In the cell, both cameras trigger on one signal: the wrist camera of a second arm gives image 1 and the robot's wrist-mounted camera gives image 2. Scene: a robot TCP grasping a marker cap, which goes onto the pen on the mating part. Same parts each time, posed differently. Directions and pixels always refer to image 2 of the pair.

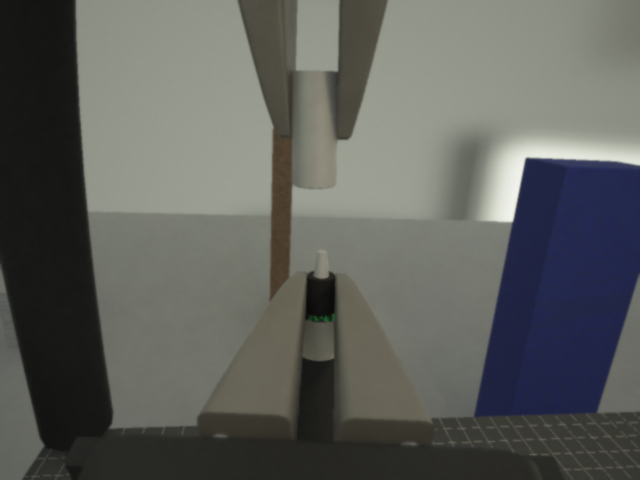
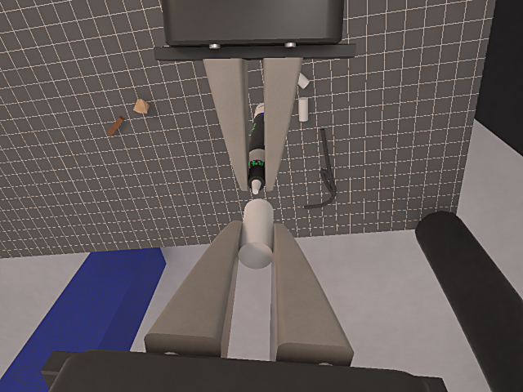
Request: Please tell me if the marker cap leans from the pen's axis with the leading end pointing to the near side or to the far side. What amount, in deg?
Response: 1.8° to the far side

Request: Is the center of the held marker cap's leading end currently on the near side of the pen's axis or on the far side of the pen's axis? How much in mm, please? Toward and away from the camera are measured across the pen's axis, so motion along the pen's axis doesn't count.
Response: 4.0 mm to the near side
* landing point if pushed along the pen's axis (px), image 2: (261,185)
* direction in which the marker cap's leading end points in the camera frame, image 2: [0.03, -0.51, 0.86]

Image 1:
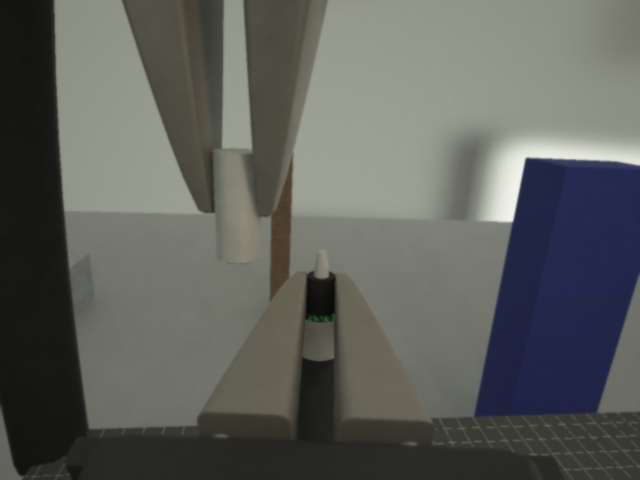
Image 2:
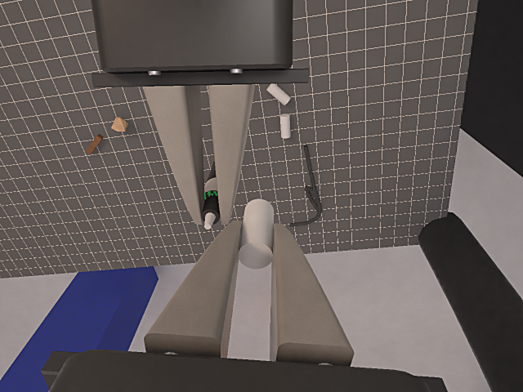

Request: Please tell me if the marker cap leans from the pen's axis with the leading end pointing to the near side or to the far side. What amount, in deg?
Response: 0.0°

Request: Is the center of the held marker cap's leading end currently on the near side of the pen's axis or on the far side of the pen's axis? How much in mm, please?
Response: 14.8 mm to the near side
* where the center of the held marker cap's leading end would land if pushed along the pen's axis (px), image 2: (259,209)
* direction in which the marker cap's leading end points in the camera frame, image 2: [0.04, -0.51, 0.86]

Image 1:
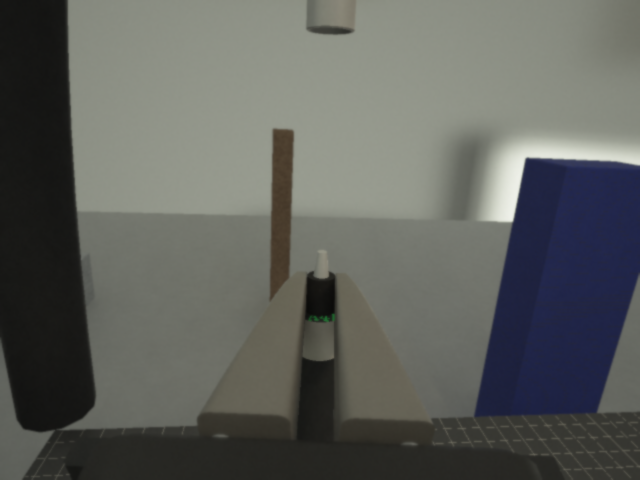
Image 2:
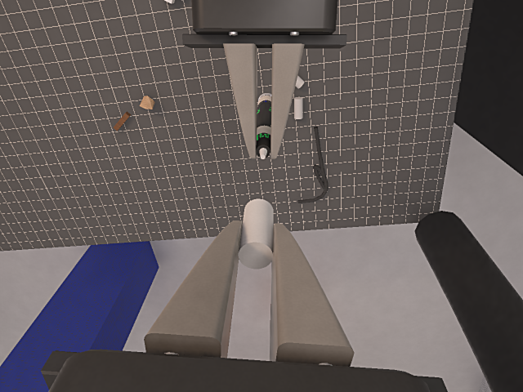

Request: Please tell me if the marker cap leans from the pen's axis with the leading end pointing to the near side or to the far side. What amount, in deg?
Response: 0.0°

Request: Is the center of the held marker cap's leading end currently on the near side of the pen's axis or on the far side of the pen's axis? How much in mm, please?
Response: 2.1 mm to the near side
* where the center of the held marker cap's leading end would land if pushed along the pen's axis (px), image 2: (263,153)
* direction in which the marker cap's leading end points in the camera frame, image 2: [0.03, -0.51, 0.86]

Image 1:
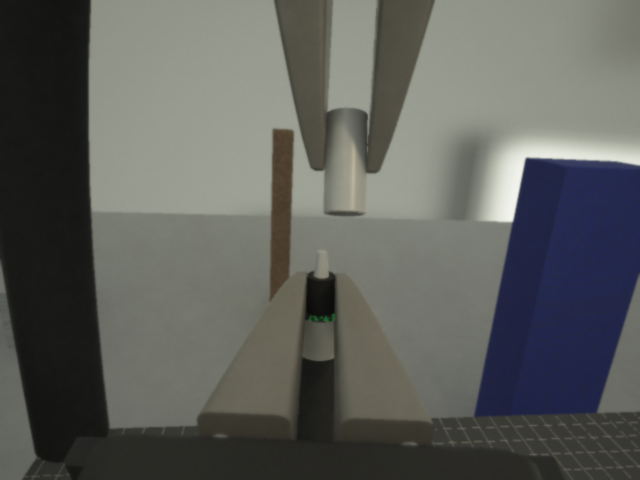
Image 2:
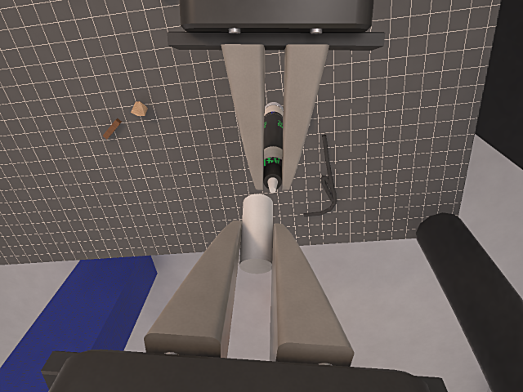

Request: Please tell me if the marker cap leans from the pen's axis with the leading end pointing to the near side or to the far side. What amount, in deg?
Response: 21.5° to the near side

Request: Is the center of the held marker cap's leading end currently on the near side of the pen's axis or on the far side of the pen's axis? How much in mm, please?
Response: 0.7 mm to the near side
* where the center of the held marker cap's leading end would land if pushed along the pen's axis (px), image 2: (259,188)
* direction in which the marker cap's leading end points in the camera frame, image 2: [0.02, -0.79, 0.61]

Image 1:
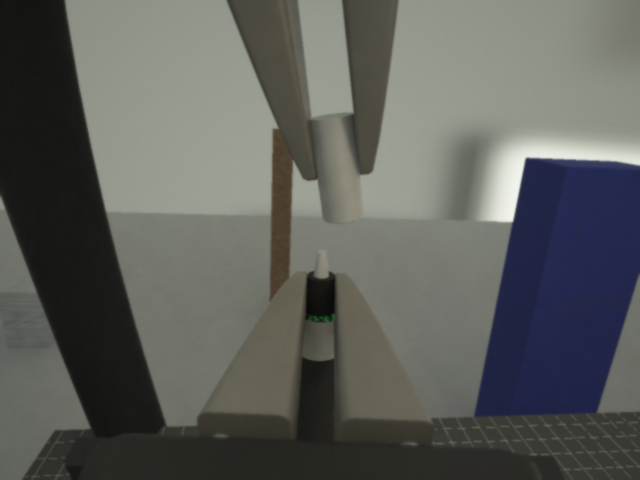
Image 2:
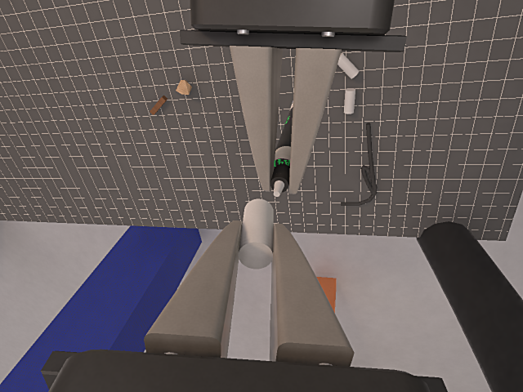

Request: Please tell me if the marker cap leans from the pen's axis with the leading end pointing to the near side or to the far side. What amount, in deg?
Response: 6.3° to the far side

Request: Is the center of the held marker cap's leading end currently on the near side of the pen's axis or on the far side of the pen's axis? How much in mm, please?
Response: 4.0 mm to the far side
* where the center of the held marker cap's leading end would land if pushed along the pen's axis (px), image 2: (263,197)
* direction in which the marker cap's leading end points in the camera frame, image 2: [0.03, -0.51, 0.86]
